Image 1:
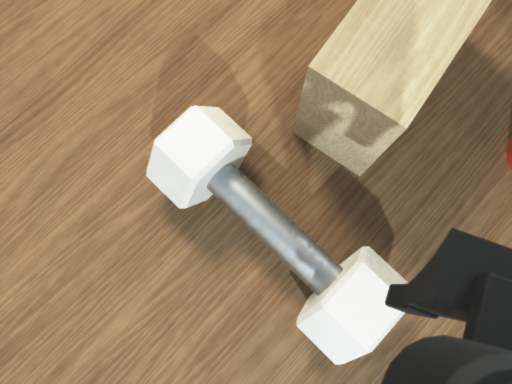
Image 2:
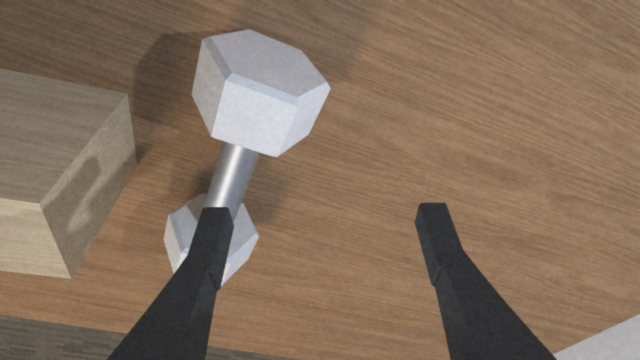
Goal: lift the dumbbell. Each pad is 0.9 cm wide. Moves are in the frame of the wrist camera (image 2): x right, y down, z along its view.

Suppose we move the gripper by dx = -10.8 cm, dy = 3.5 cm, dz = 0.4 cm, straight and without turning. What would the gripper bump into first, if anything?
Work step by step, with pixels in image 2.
Path of the gripper's tip: (324, 215) to (36, 307)
Height above the table: 11.8 cm to 13.8 cm
Nothing is in the way.
Answer: Nothing
